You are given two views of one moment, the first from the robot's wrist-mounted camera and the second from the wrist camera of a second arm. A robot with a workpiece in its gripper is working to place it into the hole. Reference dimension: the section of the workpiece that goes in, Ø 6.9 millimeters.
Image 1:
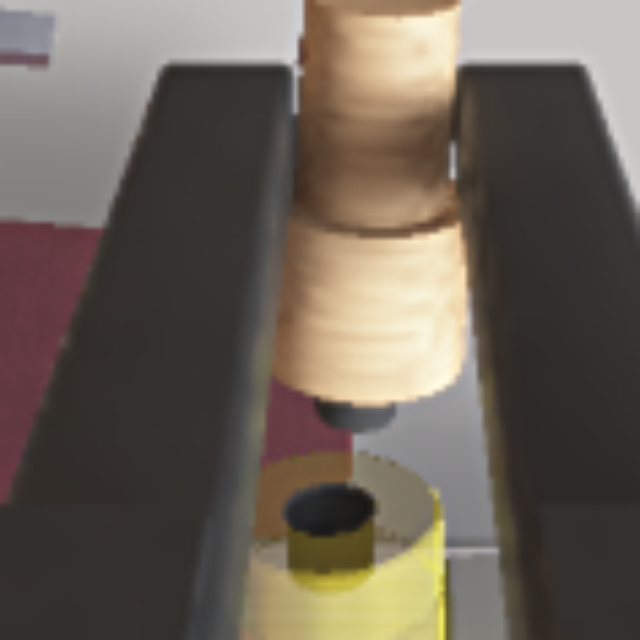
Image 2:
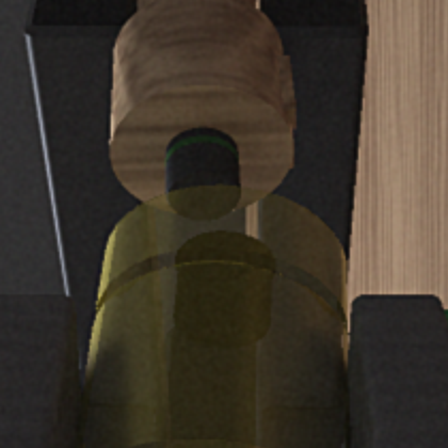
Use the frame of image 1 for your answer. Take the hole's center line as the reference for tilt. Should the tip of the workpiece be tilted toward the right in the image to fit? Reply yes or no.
yes
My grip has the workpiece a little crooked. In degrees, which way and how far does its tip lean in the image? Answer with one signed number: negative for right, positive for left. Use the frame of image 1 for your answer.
5°
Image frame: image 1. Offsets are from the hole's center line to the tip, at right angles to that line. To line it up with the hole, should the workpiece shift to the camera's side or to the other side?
the other side
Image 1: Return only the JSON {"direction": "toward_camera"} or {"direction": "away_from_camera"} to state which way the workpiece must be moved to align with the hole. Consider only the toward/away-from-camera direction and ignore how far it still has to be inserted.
{"direction": "away_from_camera"}
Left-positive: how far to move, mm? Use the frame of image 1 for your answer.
2.5 mm
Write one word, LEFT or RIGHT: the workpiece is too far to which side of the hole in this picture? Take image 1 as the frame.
RIGHT
